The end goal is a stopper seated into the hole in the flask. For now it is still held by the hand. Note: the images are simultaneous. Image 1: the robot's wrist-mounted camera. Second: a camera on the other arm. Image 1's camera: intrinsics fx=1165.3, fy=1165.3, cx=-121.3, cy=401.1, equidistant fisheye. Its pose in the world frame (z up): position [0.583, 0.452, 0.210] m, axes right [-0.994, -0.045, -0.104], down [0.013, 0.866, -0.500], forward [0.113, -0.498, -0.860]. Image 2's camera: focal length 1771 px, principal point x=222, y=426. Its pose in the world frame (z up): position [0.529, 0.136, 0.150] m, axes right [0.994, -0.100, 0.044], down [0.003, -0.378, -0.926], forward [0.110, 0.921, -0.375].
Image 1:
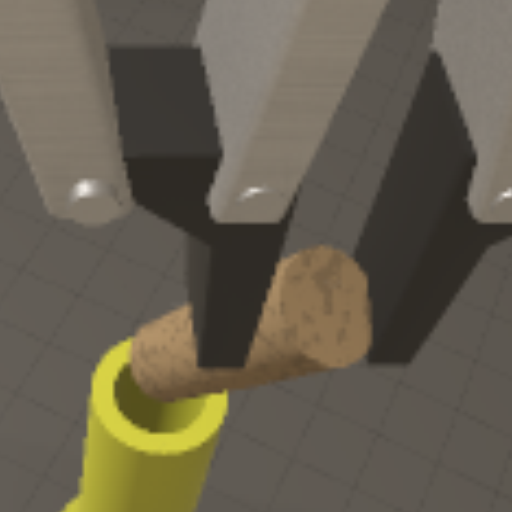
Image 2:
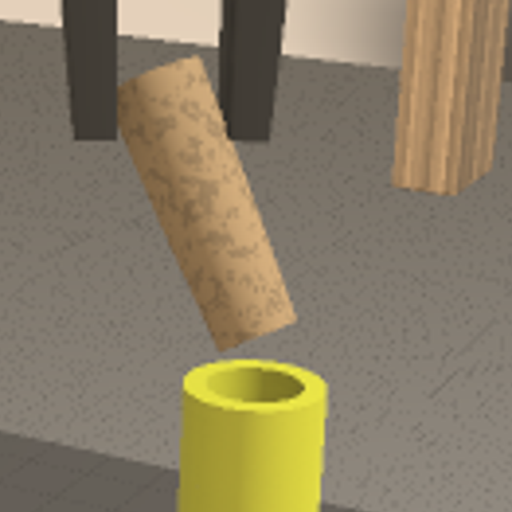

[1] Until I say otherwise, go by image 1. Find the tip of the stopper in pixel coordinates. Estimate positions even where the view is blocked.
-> x=165, y=361
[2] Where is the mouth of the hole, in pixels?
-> x=160, y=392
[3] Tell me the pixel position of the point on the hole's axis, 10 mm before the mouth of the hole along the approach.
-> x=167, y=356
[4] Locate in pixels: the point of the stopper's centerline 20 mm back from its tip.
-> x=243, y=335
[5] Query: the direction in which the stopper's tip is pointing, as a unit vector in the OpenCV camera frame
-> [-0.28, 0.13, 0.95]
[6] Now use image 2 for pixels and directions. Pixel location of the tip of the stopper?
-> x=258, y=336
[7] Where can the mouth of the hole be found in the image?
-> x=255, y=384
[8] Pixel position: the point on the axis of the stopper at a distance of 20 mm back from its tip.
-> x=203, y=201
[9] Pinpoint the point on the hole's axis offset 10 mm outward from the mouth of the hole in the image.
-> x=258, y=317
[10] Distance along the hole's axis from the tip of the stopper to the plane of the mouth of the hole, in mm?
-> 7 mm
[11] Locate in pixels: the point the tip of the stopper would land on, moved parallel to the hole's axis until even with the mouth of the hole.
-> x=255, y=386
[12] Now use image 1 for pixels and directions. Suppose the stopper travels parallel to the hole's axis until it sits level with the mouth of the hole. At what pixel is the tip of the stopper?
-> x=159, y=388
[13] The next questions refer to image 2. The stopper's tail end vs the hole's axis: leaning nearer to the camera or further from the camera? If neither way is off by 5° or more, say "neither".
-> Further
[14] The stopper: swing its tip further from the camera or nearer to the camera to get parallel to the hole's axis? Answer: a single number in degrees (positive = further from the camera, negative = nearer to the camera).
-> 19
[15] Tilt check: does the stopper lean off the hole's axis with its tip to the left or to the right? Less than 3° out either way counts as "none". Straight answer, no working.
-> Right
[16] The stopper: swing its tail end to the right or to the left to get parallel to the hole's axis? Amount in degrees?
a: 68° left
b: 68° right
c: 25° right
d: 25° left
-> c
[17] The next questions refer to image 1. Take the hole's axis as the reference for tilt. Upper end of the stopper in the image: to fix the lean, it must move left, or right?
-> left
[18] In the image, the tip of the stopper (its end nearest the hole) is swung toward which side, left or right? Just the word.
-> left
